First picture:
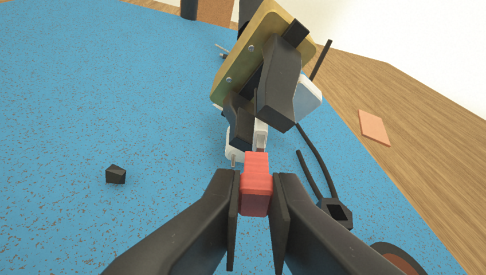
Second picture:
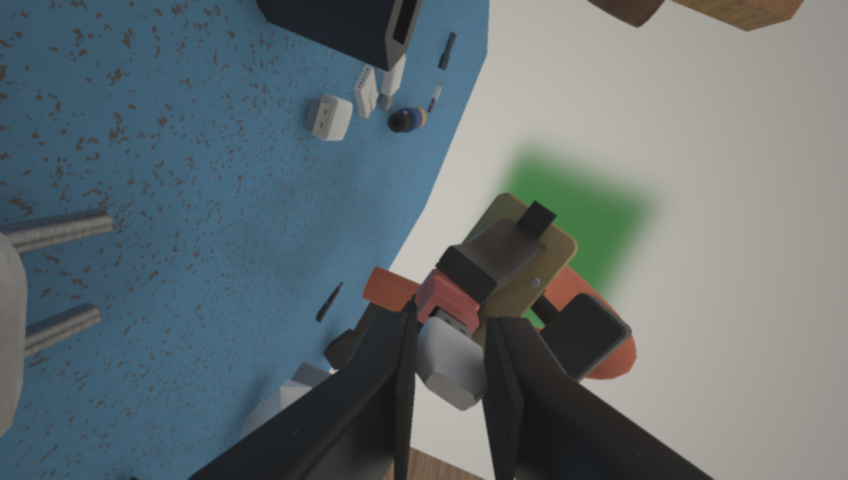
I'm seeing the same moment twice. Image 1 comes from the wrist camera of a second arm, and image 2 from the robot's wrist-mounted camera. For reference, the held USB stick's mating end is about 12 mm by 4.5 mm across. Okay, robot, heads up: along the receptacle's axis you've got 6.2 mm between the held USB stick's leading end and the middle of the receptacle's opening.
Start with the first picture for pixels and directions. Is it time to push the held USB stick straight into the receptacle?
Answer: No. Tilt the held USB stick's back end 4° toward the camera, pivoting on its leading end. Move the held USB stick 2.2 mm left. Then slide it straight in.
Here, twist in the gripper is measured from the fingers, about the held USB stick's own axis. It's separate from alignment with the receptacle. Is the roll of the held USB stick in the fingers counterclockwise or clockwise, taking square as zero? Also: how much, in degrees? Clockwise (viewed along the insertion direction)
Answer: clockwise, 32°
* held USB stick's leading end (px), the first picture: (259, 156)
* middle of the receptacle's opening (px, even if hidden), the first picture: (255, 164)
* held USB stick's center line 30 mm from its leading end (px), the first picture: (260, 124)
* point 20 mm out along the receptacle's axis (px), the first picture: (255, 138)
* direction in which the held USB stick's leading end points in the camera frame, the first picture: [-0.09, 0.62, -0.78]
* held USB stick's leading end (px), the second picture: (451, 324)
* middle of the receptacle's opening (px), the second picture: (447, 321)
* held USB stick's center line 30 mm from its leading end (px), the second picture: (450, 376)
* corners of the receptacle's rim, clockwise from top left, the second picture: (436, 304), (467, 325), (458, 336), (427, 316)
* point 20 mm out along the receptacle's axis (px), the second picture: (448, 353)
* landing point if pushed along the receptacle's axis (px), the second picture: (451, 315)
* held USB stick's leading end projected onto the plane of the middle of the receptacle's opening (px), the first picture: (259, 164)
